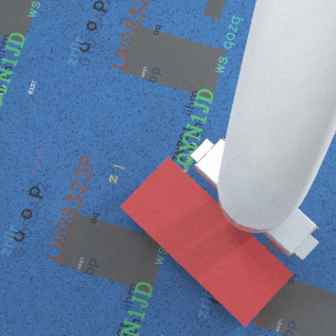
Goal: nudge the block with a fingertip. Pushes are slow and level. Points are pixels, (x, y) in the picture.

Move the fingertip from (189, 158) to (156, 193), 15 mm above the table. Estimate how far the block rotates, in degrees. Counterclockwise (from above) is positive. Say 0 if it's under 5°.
20
